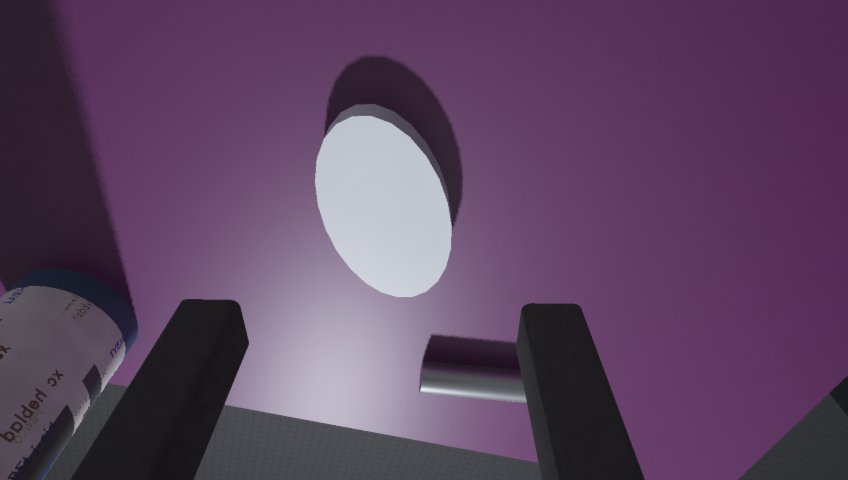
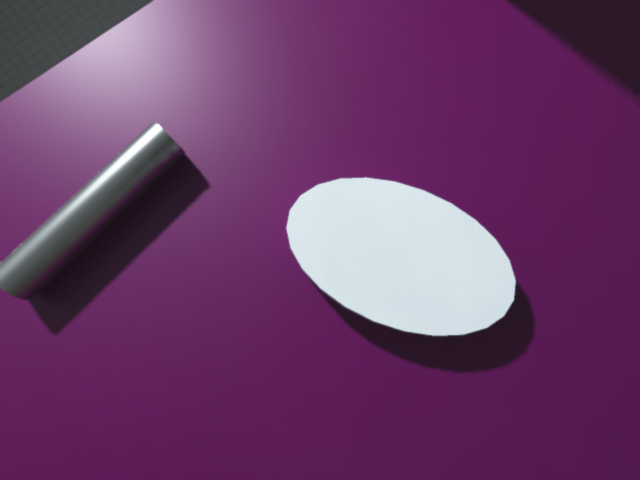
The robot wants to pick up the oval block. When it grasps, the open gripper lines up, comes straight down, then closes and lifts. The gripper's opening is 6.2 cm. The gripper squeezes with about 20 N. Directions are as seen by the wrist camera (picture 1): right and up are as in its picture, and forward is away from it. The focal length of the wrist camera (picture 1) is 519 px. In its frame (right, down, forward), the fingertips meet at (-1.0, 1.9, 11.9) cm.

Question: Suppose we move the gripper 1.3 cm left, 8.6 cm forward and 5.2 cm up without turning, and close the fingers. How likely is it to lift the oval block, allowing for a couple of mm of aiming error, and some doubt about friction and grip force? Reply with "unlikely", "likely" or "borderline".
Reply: unlikely
